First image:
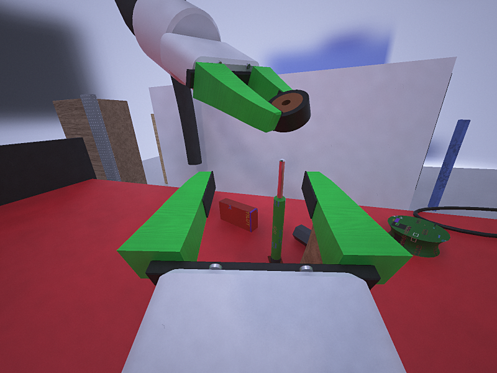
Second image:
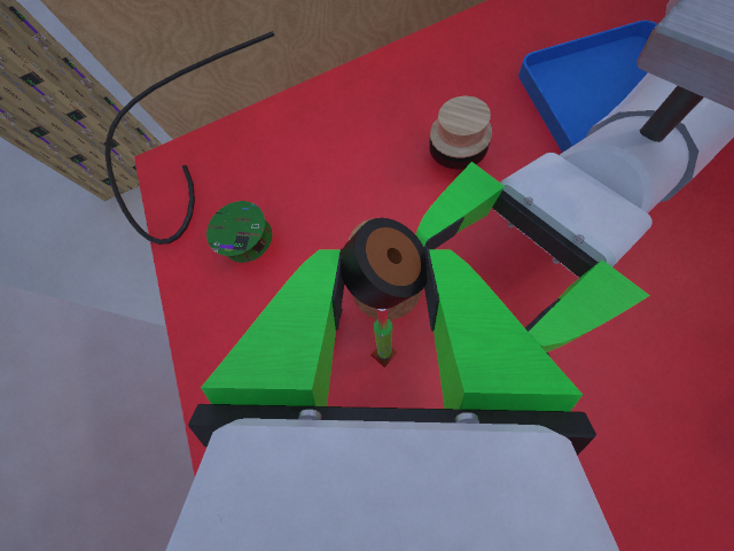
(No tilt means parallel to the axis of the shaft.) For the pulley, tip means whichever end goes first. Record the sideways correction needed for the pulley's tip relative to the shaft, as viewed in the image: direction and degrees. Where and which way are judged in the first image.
Left, 14.0°
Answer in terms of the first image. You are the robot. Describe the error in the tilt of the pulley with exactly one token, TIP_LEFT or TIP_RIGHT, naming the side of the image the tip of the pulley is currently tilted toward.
TIP_RIGHT
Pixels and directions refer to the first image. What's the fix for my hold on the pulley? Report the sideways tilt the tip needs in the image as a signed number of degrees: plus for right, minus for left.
-14.0°
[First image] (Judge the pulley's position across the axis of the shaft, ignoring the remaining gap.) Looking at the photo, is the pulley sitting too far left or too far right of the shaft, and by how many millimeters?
Too far right, 3.5 mm
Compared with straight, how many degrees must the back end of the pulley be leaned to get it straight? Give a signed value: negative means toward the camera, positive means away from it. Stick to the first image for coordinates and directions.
+28.3°
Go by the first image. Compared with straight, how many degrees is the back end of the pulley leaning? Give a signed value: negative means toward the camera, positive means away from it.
-28.3°
